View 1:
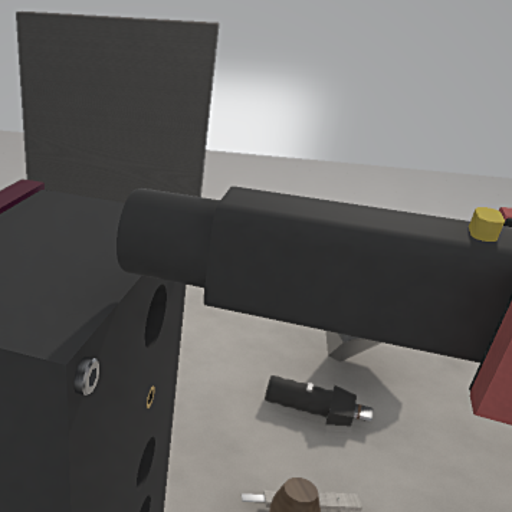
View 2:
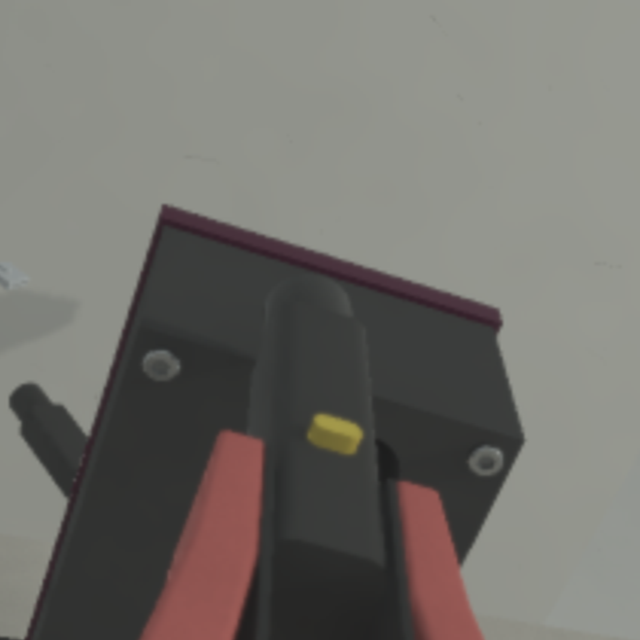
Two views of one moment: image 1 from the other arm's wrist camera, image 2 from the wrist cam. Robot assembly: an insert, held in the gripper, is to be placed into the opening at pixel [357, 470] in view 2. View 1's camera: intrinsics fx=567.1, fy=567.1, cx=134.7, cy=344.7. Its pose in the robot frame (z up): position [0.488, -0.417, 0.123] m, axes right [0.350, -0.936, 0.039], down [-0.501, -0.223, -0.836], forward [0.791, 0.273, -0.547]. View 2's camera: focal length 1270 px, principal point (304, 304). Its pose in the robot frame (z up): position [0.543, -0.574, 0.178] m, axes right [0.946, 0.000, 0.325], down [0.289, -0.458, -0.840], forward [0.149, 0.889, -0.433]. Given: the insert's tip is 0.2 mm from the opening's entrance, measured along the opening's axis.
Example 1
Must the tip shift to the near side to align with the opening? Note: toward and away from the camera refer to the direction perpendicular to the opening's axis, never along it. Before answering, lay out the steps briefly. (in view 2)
View 2: tip at (307, 311), opening at (357, 470)
View 1: tip at (131, 230), opening at (156, 317)
Let g be the gap along the axis, d the offset away from view 2's camera, and s the offset to the right in view 2
s ≈ -7.6 mm
In view 2 it looks -27.0 mm out along the axis: 0.57 g + 0.82 d + 0.02 s = -27.0
In view 1 it looks -7.5 mm out along the axis: 0.97 g + 0.2 d + 0.15 s = -7.5
Solving: g = 0.2 mm, d = -32.9 mm
Final answer: no
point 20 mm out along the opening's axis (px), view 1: (242, 336)
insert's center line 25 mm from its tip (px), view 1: (275, 256)
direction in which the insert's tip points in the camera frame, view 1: [-0.94, -0.22, 0.27]
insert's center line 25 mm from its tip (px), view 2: (308, 388)
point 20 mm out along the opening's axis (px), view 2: (362, 540)
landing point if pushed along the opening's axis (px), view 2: (307, 310)
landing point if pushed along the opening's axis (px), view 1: (130, 230)
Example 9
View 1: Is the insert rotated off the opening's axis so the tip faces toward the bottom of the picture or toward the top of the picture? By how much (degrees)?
0°
